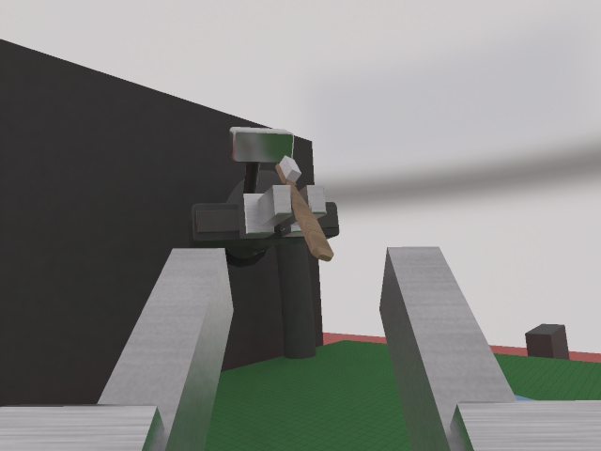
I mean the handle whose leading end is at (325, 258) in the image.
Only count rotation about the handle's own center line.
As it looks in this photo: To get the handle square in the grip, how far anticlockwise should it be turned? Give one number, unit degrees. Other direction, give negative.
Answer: 24
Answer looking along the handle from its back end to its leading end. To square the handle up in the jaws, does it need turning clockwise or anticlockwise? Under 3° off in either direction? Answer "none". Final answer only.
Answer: clockwise
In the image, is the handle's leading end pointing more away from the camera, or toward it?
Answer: toward
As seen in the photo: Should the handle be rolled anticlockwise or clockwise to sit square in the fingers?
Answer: anticlockwise
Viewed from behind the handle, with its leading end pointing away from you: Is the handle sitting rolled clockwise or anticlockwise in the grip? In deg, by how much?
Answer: 24° anticlockwise
